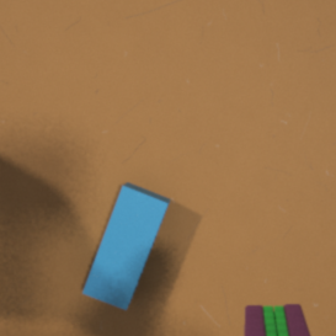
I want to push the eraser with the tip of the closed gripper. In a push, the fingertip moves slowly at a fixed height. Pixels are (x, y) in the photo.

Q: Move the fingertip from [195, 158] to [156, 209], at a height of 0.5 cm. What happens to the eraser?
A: It slides along with almost no turn.

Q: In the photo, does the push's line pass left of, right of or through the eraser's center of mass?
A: Through it

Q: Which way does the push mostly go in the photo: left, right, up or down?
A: down
